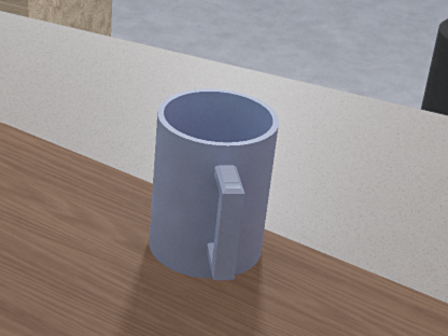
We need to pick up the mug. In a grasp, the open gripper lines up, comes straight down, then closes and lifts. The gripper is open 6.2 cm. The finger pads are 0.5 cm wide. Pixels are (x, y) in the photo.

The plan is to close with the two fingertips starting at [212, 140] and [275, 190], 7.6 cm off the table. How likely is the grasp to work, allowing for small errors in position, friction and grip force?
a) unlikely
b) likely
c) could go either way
b
